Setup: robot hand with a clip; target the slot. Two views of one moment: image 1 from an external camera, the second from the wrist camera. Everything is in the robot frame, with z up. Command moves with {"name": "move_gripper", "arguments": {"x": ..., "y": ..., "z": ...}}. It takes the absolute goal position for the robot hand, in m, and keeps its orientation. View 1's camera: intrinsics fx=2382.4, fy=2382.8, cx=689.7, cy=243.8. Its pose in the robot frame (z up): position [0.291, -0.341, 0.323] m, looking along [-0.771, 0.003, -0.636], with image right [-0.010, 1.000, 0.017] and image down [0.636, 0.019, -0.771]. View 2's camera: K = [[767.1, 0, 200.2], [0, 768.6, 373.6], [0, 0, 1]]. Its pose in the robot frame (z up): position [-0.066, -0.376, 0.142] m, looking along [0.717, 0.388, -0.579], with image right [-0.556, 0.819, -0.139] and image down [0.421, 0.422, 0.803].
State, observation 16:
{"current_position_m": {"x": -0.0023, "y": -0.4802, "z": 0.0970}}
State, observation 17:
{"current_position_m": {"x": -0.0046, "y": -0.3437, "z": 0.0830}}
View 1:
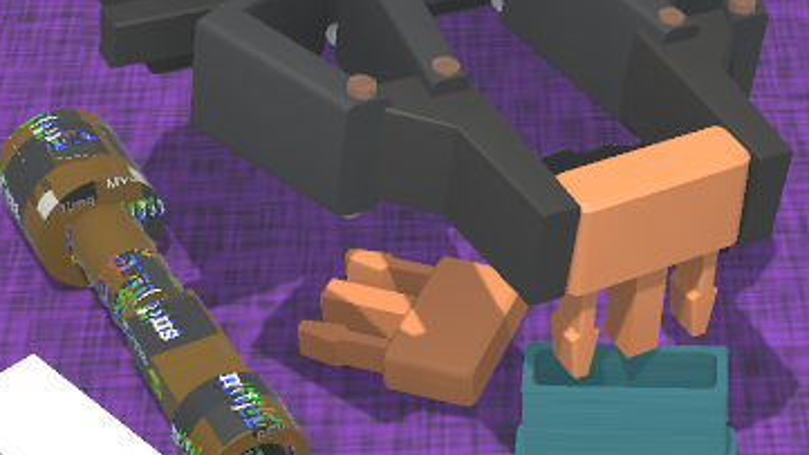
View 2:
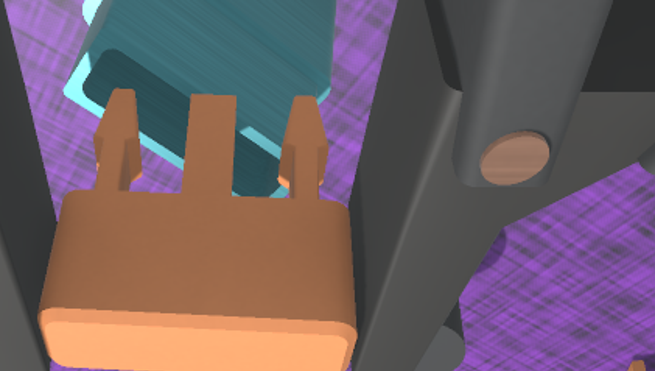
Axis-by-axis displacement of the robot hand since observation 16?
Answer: {"x": -0.0023, "y": 0.1365, "z": -0.0140}
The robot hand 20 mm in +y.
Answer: {"name": "move_gripper", "arguments": {"x": -0.0046, "y": -0.3237, "z": 0.0830}}
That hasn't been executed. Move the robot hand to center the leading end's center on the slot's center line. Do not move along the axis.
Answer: {"name": "move_gripper", "arguments": {"x": 0.0006, "y": -0.3443, "z": 0.0830}}
